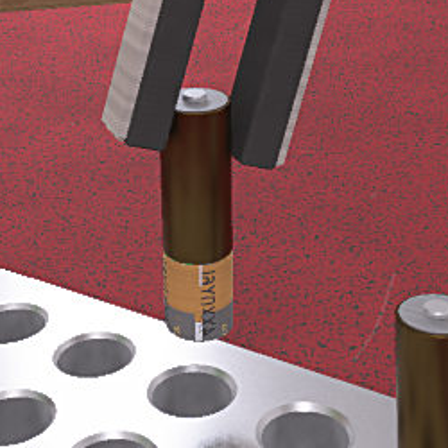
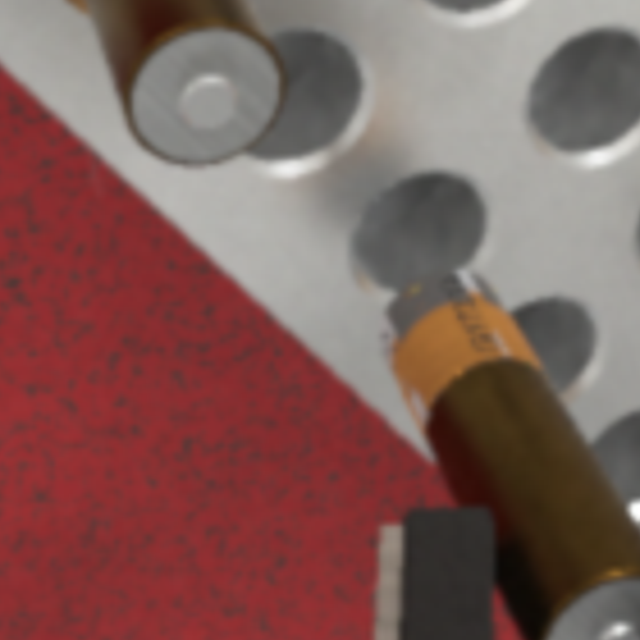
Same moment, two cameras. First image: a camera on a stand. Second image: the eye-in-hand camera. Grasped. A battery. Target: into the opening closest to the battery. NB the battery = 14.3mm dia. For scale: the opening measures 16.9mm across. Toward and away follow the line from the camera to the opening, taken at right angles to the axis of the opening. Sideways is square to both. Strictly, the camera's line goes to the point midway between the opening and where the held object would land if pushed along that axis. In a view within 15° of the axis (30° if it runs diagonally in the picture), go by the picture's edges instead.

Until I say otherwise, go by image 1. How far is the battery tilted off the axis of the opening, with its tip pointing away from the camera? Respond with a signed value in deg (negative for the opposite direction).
3
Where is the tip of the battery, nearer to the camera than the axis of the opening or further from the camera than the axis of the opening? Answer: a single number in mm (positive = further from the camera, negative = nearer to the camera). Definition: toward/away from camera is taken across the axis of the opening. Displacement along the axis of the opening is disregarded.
2.1
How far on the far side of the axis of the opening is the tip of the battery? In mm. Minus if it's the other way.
2.1
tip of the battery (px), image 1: [199, 323]
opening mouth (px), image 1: [191, 390]
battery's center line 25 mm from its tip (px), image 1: [196, 215]
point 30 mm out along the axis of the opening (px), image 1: [182, 259]
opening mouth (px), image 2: [424, 239]
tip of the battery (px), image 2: [439, 322]
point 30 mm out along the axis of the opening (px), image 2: [516, 397]
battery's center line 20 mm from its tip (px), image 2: [498, 430]
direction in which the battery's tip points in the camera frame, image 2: [-0.31, -0.34, 0.89]
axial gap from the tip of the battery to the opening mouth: 14.2 mm
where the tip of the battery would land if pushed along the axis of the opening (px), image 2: [400, 252]
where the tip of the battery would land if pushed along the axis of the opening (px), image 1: [203, 383]
